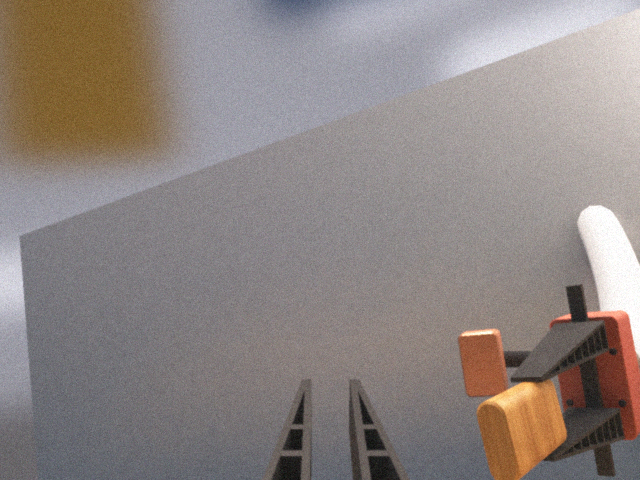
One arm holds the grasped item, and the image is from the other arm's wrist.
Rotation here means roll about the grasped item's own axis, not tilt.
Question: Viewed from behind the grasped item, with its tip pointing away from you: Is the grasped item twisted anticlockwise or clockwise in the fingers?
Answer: clockwise

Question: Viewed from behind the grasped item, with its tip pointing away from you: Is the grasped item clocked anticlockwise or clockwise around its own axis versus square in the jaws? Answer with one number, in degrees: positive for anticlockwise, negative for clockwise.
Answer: -6
